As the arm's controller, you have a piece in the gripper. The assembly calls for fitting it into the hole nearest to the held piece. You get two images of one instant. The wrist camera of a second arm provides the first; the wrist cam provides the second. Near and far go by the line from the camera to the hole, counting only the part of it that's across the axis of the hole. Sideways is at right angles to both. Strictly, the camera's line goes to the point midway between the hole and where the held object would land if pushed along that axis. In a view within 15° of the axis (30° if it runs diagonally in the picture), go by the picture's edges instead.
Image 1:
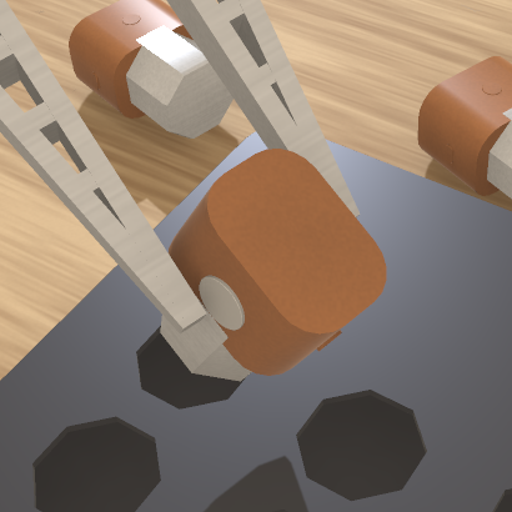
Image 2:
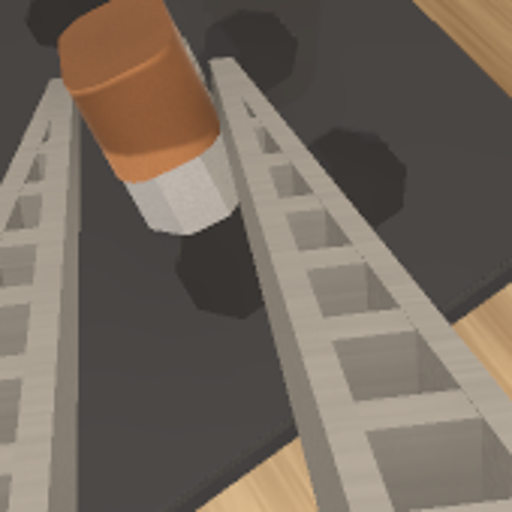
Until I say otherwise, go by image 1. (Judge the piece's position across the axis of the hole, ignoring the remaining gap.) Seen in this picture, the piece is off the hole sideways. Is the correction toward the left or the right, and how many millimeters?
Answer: Toward the left, 5 mm

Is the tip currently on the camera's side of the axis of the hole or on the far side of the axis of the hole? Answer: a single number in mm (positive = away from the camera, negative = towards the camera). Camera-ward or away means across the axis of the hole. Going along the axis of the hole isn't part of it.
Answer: -6

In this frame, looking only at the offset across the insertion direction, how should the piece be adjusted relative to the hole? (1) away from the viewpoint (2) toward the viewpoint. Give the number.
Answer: 1

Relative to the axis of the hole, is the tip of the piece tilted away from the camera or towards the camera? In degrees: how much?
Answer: Away, 23°

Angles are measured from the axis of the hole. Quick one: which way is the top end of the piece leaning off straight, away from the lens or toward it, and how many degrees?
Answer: Toward the lens, 23°

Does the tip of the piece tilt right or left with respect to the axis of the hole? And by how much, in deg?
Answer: Left, 21°

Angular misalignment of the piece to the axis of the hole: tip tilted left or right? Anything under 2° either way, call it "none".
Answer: Left
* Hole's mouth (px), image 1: [195, 358]
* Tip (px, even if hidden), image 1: [218, 321]
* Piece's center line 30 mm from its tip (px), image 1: [280, 257]
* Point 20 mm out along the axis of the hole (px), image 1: [182, 289]
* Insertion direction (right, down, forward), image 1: [0.03, 0.72, 0.69]
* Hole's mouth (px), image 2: [231, 258]
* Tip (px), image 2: [198, 193]
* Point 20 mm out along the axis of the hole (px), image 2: [215, 222]
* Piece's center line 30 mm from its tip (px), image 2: [131, 69]
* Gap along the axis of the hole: 16 mm
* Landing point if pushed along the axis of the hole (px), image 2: [212, 223]
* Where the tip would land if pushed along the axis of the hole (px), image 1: [227, 378]

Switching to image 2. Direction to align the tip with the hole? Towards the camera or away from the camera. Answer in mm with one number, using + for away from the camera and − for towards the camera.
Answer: -8

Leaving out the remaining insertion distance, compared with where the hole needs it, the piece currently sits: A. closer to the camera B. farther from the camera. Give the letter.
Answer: B
